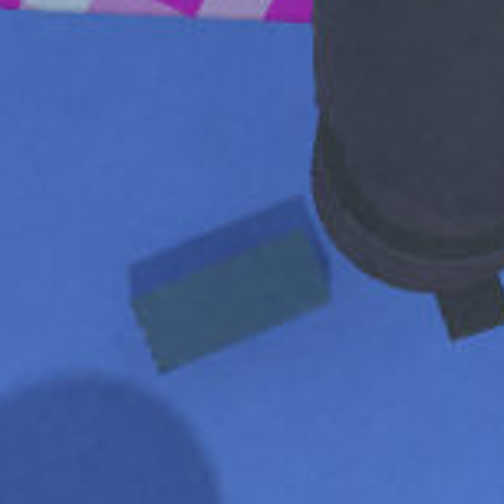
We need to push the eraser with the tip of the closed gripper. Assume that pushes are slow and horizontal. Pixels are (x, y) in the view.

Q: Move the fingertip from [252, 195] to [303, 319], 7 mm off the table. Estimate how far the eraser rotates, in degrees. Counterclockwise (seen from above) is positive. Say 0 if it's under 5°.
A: -44
